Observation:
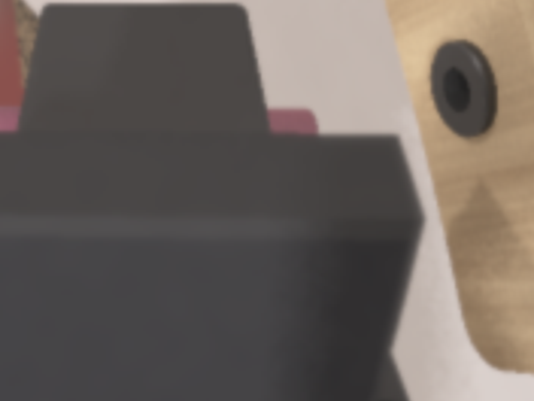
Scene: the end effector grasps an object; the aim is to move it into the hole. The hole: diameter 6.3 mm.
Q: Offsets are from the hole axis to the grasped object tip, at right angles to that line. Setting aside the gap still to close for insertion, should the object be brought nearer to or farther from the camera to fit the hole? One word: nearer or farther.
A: farther
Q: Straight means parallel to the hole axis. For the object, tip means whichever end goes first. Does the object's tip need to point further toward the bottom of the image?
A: No
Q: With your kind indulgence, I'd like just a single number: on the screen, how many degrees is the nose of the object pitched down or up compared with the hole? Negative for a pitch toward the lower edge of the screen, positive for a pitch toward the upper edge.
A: -11°
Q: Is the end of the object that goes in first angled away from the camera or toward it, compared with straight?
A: away
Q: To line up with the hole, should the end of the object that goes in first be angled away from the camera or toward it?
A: toward
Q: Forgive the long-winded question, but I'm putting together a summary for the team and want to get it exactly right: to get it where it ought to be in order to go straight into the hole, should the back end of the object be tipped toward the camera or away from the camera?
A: Away
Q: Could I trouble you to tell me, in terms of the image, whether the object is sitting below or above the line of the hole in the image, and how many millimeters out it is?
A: Below, 1 mm
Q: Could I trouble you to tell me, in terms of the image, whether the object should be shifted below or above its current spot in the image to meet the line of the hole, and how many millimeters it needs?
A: Above, 1 mm
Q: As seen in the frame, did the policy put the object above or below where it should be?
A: Below
